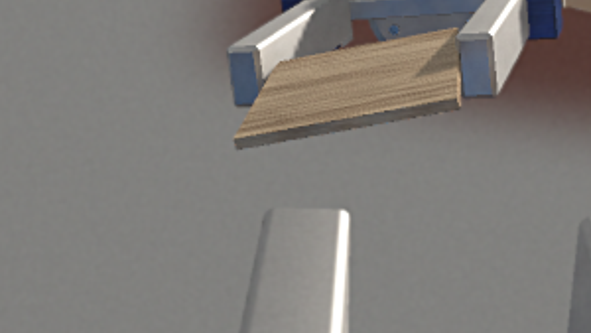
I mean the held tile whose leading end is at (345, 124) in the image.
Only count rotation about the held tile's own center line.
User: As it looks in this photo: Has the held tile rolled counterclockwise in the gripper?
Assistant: yes

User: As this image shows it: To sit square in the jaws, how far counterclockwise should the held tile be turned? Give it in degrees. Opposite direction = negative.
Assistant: -5
